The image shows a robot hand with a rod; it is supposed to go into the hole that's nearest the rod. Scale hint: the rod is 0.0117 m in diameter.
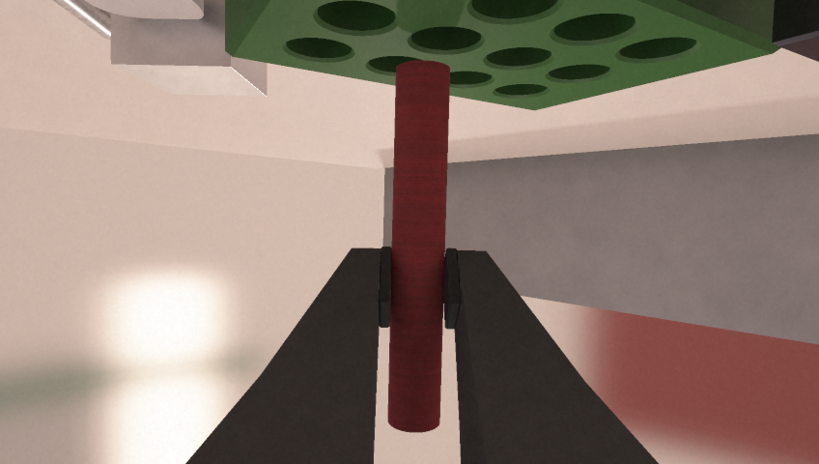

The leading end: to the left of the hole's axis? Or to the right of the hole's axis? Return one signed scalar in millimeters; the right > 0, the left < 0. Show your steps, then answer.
Leading end at x=423, y=69, hole at x=445, y=41
Gap along the axis ≈ 5.4 mm
Pushed straight in, it lands at x=423, y=43
Its miss has a component of 22.0 px to the left
Scale that way ≈ 4.69 px/mm
Offset = 22.0 / 4.69 = 4.7 mm
So: -4.7
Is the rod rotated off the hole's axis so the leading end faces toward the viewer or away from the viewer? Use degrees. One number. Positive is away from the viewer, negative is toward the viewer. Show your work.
If it were straight, the rod would be seen about 73° from end-on
It's seen about 73° from end-on
Its rear end leans 73 - 73 = 0°
So: 0
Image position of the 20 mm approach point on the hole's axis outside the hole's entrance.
x=443, y=136
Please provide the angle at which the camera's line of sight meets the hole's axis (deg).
70 degrees
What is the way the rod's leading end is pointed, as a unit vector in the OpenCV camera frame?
[0.02, -1.00, -0.05]
